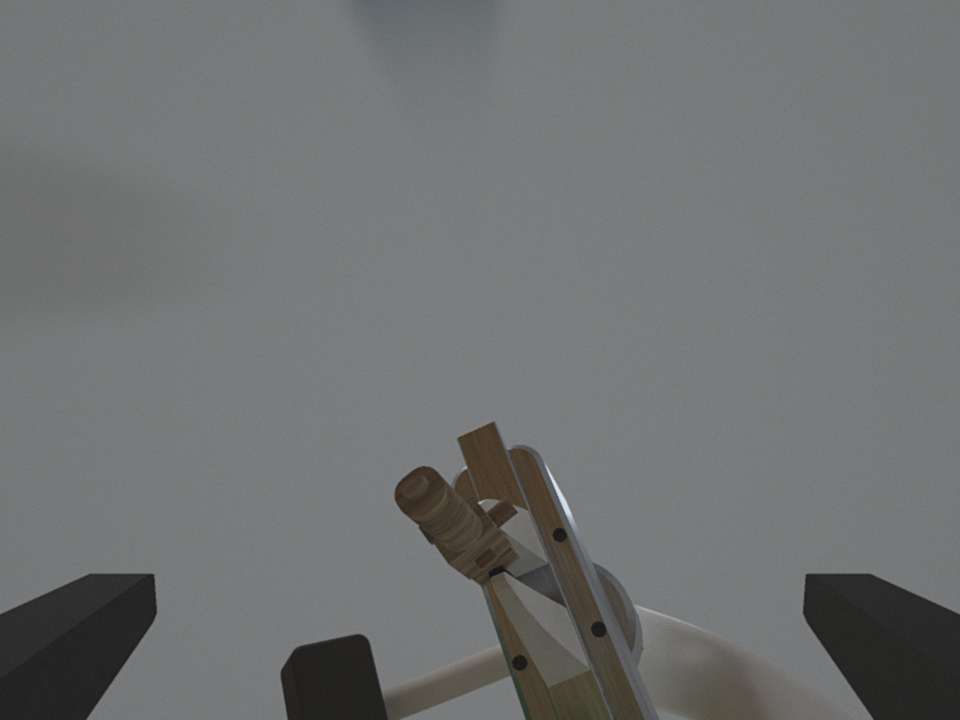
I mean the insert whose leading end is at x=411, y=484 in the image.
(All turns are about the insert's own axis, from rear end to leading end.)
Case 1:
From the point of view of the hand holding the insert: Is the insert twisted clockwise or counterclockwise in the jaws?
Clockwise

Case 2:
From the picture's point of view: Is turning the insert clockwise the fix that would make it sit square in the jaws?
Yes

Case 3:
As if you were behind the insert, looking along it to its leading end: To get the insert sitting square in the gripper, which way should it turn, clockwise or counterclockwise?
Counterclockwise
